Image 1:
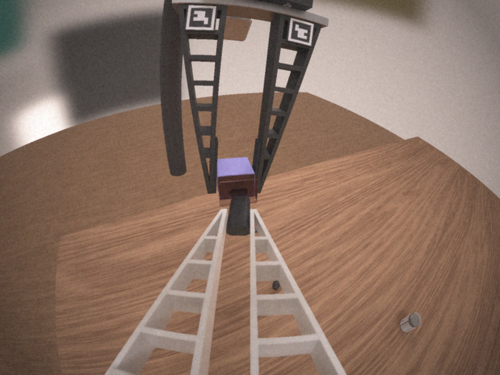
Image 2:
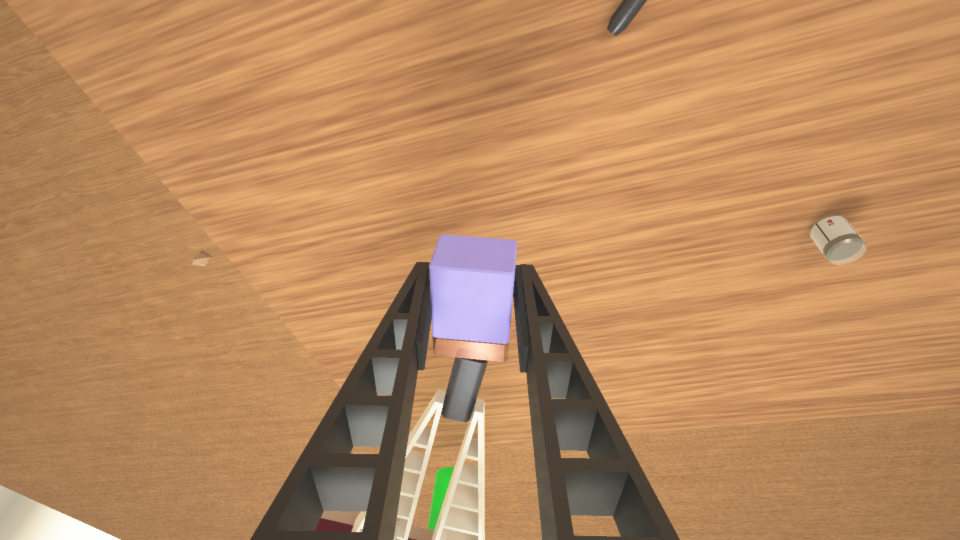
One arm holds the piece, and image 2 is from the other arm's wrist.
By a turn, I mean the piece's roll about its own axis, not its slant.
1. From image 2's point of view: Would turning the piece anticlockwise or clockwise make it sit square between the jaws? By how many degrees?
0 deg
